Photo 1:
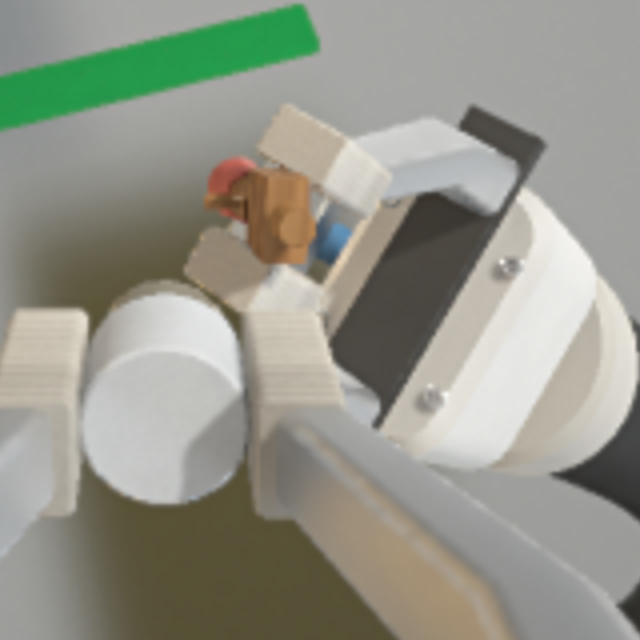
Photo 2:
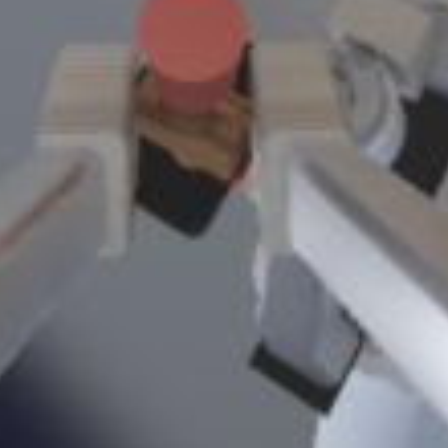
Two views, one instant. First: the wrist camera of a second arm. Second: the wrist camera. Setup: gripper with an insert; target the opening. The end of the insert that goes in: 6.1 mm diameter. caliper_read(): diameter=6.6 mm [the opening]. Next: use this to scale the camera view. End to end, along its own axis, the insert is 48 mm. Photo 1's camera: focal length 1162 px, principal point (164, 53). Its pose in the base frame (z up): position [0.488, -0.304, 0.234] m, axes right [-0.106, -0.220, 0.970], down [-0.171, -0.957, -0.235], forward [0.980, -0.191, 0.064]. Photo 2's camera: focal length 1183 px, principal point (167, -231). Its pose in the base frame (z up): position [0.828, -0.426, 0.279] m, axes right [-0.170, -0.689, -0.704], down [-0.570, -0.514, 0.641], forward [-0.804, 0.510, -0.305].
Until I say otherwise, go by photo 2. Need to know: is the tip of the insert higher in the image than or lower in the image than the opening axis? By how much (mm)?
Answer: 14.5 mm lower
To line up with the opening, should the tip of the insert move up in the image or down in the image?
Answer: Up
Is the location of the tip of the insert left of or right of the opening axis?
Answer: Left
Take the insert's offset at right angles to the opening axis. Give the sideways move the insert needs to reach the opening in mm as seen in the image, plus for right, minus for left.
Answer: +16.9 mm
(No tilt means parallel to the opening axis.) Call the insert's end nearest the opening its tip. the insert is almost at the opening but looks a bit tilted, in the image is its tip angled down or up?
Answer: its tip is angled down.
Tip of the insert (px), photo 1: (298, 228)
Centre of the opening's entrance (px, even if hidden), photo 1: (164, 339)
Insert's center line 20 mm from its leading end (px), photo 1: (269, 209)
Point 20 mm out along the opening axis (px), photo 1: (164, 282)
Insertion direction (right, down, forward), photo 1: [0.00, 0.20, -0.98]
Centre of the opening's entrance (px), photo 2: (330, 87)
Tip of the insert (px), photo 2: (194, 147)
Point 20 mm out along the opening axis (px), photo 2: (312, 50)
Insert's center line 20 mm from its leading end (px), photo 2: (193, 104)
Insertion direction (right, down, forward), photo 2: [0.25, 0.50, 0.83]
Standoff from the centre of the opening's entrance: 26.0 mm
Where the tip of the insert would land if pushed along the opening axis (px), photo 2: (231, 184)
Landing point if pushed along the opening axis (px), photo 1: (319, 293)
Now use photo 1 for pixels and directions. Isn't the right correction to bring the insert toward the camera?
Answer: No
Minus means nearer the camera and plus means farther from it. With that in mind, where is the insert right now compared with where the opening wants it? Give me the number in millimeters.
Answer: -3.2 mm
